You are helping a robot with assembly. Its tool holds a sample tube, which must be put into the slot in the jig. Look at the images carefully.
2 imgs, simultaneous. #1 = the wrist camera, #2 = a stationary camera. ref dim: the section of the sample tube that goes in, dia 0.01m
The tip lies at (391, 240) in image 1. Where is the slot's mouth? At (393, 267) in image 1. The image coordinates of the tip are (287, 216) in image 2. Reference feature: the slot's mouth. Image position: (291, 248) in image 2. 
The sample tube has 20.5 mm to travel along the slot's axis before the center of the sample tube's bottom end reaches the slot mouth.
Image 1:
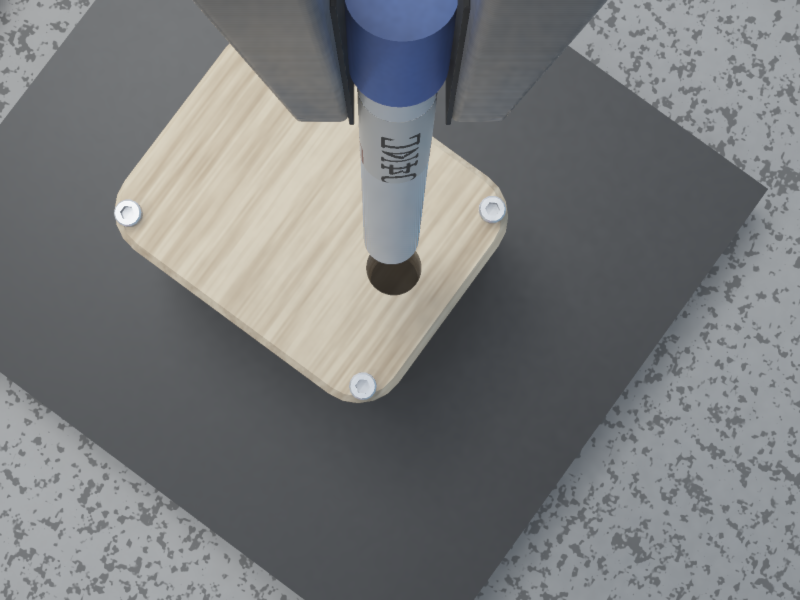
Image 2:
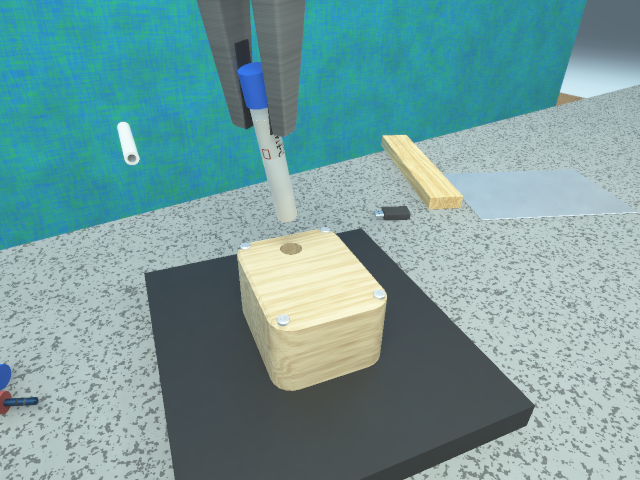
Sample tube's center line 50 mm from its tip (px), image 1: (396, 102)
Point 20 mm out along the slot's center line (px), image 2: (290, 214)
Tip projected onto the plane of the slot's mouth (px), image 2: (288, 251)

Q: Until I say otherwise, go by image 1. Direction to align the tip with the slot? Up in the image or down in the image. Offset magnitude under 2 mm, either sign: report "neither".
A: Down

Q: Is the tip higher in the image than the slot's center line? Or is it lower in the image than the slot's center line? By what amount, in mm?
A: Higher, 3.2 mm
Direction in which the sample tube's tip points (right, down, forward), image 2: [0.12, 0.72, 0.68]
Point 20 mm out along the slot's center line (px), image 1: (393, 258)
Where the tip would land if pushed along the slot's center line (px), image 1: (391, 252)

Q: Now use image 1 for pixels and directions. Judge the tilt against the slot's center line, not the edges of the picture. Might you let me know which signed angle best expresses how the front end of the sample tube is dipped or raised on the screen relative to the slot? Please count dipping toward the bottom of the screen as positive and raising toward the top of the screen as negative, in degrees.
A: +14°

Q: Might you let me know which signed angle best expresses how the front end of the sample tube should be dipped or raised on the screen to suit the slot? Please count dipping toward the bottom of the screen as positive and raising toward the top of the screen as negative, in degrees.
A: -14°

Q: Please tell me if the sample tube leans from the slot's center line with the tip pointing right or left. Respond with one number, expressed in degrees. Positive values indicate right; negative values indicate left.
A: -1

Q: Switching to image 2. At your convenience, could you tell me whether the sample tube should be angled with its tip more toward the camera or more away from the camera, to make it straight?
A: Toward

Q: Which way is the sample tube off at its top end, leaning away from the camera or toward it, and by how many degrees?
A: Toward the camera, 11°
